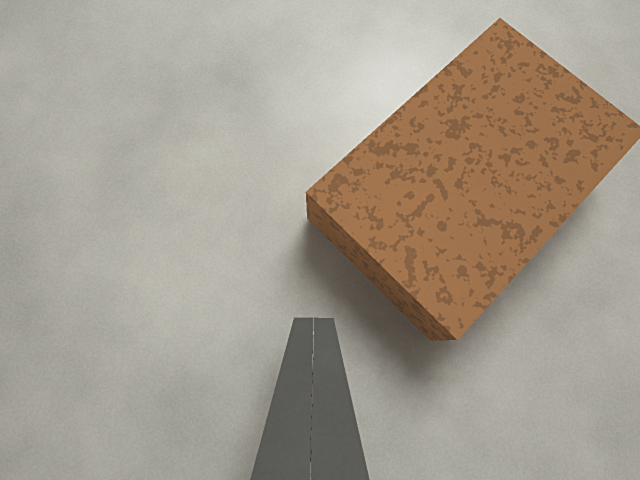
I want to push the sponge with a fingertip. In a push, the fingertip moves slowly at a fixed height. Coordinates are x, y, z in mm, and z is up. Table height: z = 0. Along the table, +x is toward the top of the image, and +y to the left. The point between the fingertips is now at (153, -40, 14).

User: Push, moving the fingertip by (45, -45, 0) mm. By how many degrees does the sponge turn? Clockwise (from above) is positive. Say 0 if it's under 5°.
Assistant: 0

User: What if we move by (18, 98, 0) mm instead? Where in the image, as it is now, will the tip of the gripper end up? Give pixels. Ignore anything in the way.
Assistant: (30, 275)

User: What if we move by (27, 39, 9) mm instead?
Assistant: (195, 244)
